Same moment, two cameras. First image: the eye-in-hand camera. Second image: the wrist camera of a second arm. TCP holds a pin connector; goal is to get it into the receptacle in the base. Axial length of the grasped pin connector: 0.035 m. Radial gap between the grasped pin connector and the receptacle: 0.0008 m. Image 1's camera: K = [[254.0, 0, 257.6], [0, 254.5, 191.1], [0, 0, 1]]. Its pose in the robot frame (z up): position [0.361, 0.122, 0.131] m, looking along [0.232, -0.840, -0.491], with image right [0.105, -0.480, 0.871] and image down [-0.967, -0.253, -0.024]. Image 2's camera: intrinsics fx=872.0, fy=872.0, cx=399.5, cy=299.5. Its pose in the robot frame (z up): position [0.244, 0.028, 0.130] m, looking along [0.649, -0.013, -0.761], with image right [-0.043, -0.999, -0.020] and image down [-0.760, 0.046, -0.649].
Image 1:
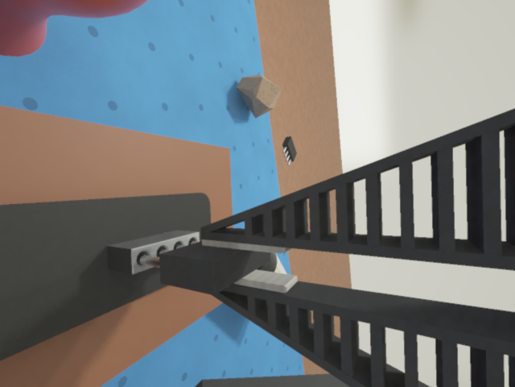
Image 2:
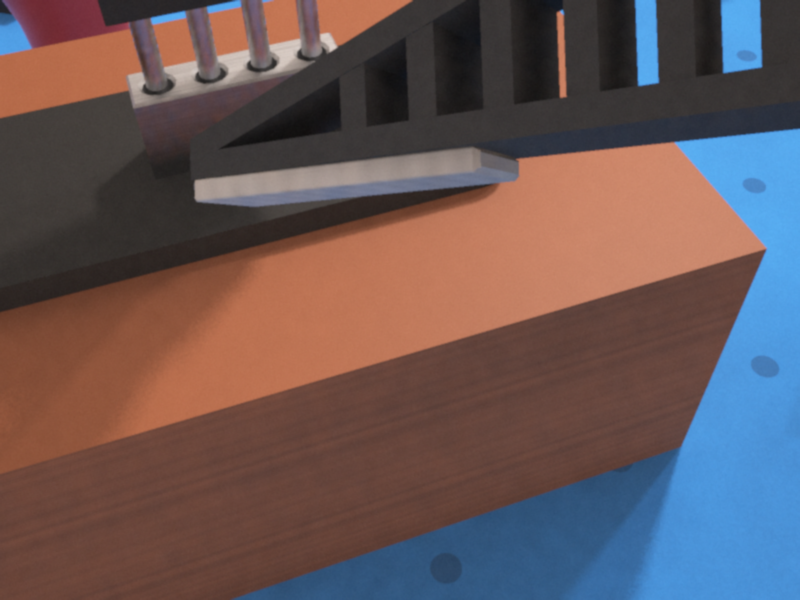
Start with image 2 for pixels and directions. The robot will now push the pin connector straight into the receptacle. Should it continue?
Yes. It's lined up and straight, so push it straight in.
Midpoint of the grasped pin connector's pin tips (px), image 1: (171, 251)
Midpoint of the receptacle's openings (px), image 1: (171, 250)
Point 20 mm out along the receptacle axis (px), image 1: (211, 255)
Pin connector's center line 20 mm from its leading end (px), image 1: (211, 256)
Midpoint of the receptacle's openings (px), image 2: (235, 66)
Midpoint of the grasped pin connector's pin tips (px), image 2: (235, 67)
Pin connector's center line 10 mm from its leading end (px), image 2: (224, 8)
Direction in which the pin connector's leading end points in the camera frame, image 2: [0.02, 0.65, 0.76]
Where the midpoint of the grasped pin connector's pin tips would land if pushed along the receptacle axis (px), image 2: (236, 68)
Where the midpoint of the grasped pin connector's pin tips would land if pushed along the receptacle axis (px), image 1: (171, 251)
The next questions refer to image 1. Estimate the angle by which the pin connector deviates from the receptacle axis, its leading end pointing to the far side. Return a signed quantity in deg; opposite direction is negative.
0
